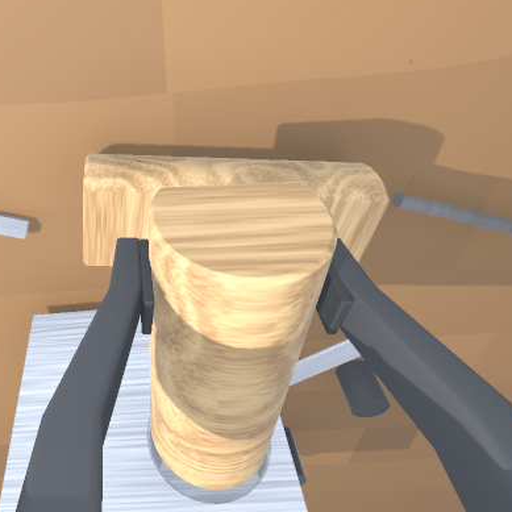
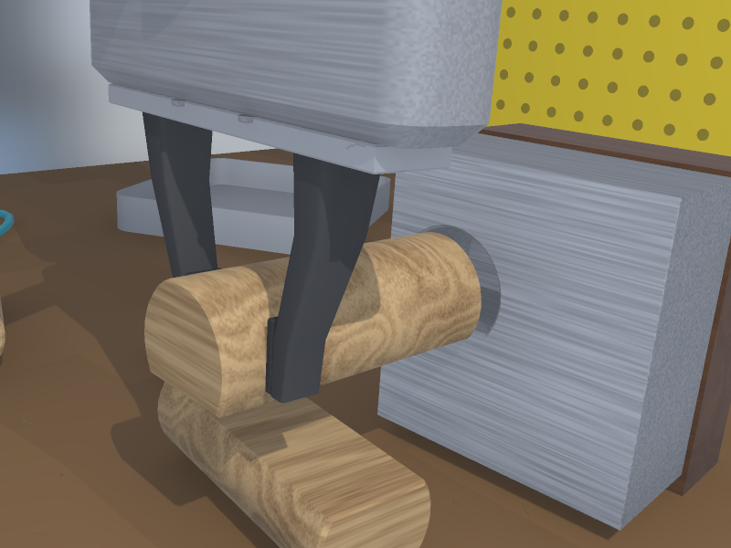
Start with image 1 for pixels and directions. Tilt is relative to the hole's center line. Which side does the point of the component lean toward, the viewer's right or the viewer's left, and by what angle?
The viewer's left, 4.9°

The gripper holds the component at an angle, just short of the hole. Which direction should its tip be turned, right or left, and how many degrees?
Right, 4.9 degrees

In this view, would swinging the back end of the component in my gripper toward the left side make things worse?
No
